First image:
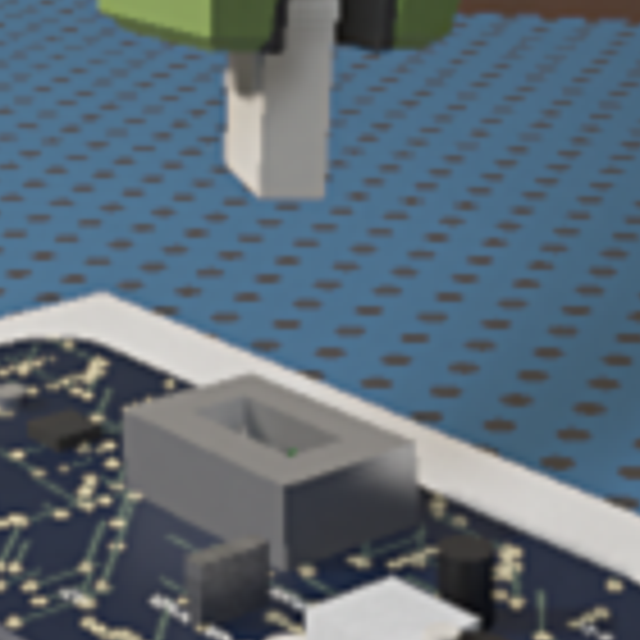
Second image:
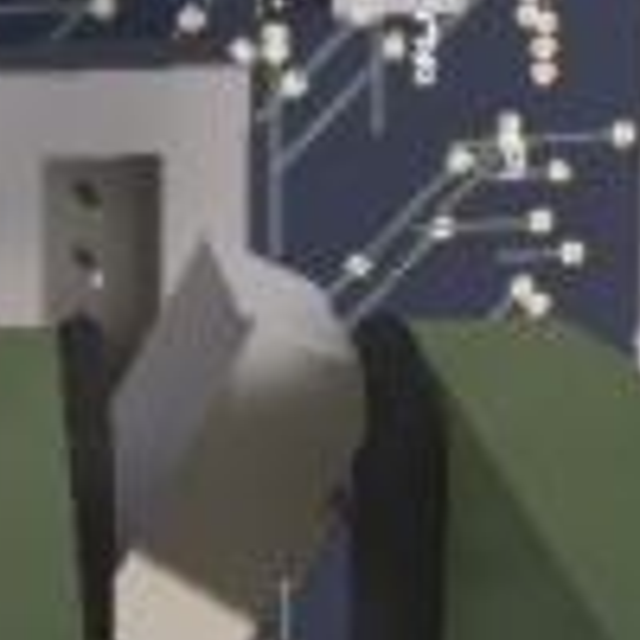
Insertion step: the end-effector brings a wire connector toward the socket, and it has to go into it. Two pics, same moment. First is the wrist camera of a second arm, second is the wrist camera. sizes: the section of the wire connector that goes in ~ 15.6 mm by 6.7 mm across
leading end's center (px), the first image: (273, 181)
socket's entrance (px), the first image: (266, 425)
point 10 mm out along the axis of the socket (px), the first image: (264, 333)
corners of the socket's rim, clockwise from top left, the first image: (191, 411), (244, 395), (344, 439), (290, 456)
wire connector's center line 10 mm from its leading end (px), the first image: (278, 84)
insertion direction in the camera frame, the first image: [0.03, 0.98, 0.20]
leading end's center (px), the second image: (190, 384)
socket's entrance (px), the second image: (102, 285)
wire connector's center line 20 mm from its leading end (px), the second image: (238, 510)
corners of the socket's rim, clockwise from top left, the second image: (42, 157), (162, 153), (160, 409), (41, 415)
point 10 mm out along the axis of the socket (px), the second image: (131, 331)
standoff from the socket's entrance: 26.7 mm
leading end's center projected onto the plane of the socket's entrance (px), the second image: (103, 255)
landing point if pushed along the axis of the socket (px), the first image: (277, 430)
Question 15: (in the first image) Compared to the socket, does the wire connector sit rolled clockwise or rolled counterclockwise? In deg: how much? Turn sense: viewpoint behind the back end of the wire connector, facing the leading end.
clockwise, 27°
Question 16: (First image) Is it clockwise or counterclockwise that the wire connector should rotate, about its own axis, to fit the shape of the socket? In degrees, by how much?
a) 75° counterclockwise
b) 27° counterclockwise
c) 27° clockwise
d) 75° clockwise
b
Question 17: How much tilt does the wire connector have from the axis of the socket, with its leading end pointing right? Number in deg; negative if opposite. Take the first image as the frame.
-4
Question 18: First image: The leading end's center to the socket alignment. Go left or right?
left
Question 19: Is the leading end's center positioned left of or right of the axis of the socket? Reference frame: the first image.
right
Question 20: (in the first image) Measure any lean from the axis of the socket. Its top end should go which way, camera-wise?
Toward the camera.
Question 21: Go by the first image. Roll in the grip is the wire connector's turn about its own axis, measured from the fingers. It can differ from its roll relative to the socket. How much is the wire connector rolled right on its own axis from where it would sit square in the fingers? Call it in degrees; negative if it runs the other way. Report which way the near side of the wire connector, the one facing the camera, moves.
-27
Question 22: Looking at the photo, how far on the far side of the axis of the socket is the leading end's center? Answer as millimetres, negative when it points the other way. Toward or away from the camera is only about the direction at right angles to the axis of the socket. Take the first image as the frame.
-1.5
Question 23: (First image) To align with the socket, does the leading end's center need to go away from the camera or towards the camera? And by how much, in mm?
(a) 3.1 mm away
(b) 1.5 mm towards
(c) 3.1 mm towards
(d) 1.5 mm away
d
